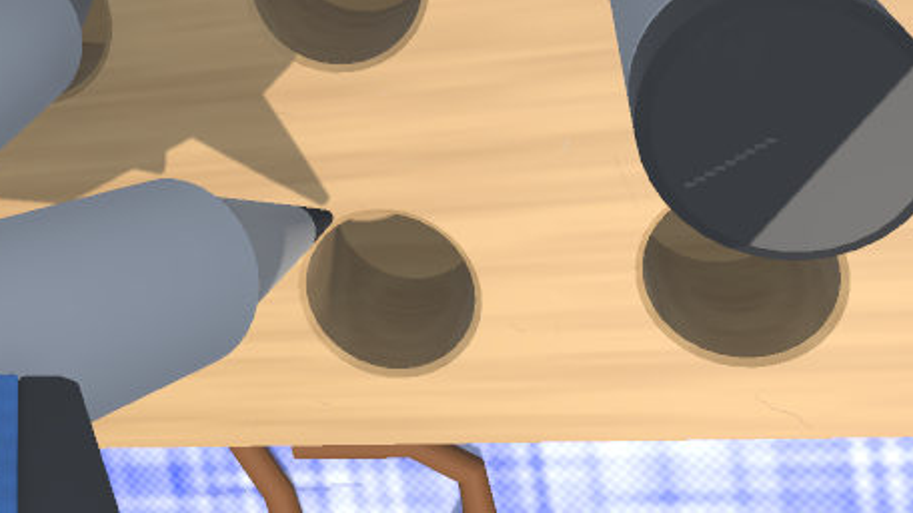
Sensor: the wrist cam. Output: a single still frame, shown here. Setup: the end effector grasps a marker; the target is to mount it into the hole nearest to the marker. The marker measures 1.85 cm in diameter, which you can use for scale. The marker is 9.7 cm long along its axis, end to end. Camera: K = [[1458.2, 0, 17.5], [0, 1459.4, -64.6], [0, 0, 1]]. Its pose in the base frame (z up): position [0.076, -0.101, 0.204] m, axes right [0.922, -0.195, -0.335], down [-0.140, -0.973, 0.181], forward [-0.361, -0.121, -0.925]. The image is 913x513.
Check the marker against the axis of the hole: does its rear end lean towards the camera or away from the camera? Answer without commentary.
towards

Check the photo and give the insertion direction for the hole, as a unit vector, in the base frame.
[0.00, 0.00, -1.00]

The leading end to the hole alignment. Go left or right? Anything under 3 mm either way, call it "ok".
right

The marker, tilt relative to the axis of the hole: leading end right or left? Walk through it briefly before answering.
Leading end at (325, 217)
50 mm back along its center line: (98, 300)
If it were straight, that would be at (246, 424)
The difference has a component of 179.5 px left
At about 11.39 px/mm, that's 179.5 / 11.39 = 15.8 mm
Its rear end leans asin(15.8 / 50) = 18° that way, so its leading end points right
Answer: right

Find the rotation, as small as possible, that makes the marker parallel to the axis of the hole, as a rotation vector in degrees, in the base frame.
[13, 14, 0]

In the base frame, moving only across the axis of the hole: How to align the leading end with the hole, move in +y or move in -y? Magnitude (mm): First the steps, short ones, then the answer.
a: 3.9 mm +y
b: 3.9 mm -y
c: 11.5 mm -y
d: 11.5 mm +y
Move right ≈ 9.5 mm, along [0.91, -0.42, 0.00]
Move away from the camera ≈ 8.2 mm, along [-0.42, -0.91, 0.00]
y: 9.5 × -0.42 + 8.2 × -0.91 = -11.5 mm
Answer: c

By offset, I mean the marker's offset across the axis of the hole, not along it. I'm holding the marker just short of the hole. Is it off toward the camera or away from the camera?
It's off toward the camera.

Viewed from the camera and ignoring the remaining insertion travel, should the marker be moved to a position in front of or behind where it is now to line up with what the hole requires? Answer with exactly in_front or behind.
behind

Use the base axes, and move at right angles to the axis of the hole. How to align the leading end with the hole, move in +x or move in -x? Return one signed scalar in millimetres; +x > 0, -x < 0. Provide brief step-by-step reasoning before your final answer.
Move right ≈ 9.5 mm, along [0.91, -0.42, 0.00]
Move away from the camera ≈ 8.2 mm, along [-0.42, -0.91, 0.00]
x: 9.5 × 0.91 + 8.2 × -0.42 = 5.2 mm
Answer: 5.2

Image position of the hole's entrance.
(388, 294)

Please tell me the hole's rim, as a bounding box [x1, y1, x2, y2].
[305, 215, 474, 371]

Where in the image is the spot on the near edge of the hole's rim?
(411, 220)

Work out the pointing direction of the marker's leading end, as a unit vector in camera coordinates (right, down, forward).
[0.59, 0.01, 0.81]

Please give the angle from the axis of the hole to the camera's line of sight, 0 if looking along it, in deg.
24°

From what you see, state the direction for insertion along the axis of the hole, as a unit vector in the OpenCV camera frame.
[0.33, -0.18, 0.92]

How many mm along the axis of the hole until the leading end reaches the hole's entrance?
3.4 mm

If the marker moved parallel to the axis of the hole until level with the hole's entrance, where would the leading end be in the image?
(329, 207)
